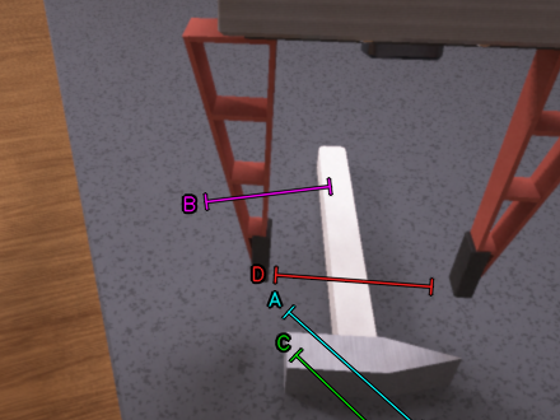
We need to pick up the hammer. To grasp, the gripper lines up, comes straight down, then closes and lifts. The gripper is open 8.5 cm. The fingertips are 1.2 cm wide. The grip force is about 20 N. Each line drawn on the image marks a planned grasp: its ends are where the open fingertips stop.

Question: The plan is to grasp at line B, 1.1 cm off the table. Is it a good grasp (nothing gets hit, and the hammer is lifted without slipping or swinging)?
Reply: No
